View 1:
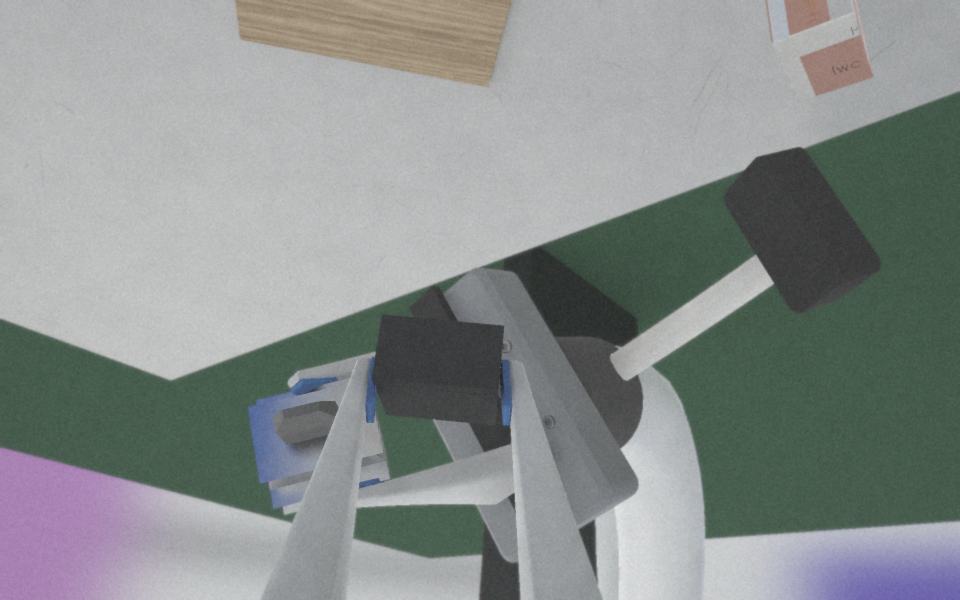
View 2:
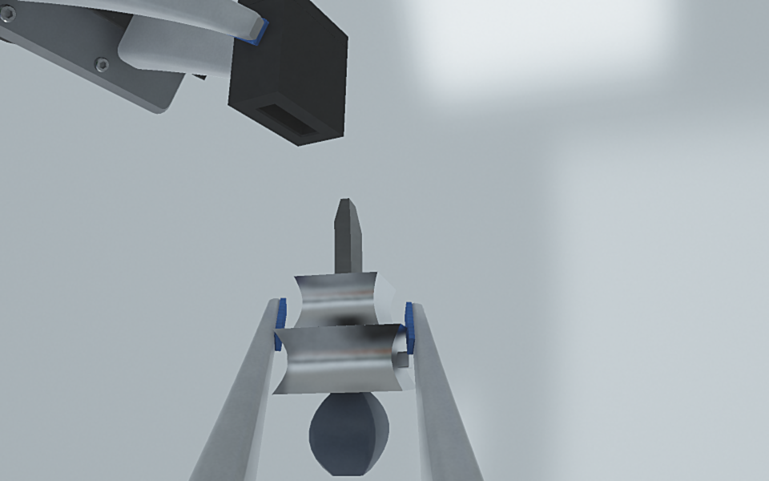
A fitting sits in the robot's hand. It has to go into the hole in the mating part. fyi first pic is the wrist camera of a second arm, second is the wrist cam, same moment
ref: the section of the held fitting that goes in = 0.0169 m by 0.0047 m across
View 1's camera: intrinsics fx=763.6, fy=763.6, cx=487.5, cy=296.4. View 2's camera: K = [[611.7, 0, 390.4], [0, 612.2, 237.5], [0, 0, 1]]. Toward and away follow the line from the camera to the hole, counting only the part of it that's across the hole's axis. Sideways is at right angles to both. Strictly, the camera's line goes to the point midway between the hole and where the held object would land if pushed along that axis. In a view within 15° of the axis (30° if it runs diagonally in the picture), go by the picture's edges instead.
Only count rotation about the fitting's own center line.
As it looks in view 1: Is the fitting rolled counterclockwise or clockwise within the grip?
clockwise
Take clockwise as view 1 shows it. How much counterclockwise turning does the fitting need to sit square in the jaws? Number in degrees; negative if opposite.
13
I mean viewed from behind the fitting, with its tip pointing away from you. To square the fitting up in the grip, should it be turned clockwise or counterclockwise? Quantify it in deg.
13° clockwise
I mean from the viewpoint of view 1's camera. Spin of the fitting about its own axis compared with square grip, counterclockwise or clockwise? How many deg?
13° clockwise
